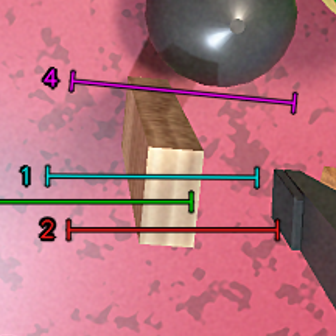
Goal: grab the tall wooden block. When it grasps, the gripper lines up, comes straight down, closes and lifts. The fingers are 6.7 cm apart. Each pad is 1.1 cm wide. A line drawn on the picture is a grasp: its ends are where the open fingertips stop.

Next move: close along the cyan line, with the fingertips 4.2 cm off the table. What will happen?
It's held firmly, and lifts cleanly.
